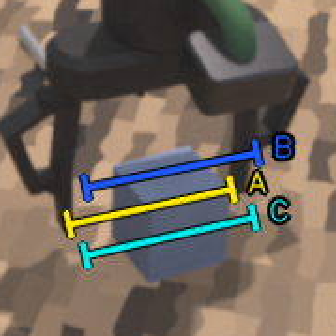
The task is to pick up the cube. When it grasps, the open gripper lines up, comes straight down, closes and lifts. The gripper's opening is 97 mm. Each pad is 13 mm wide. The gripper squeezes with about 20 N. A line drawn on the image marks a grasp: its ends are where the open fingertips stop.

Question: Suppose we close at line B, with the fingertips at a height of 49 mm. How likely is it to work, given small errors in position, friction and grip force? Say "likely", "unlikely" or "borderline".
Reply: unlikely
